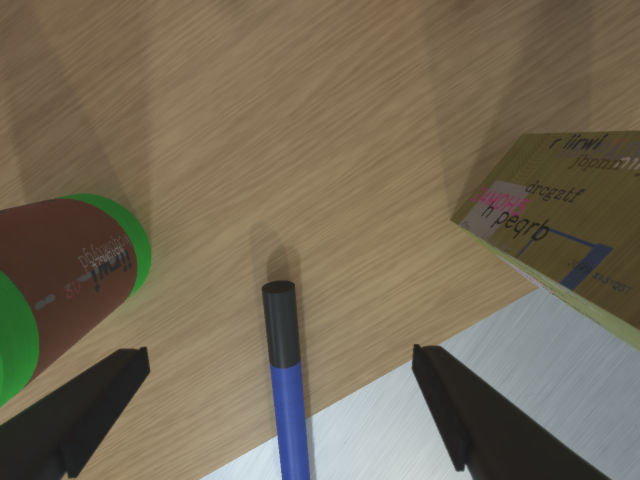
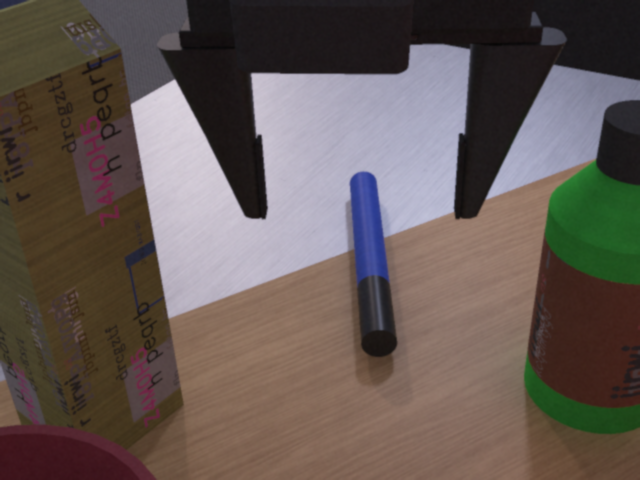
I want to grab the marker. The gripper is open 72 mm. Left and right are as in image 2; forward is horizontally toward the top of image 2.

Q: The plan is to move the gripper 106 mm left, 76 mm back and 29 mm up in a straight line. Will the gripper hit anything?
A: Yes
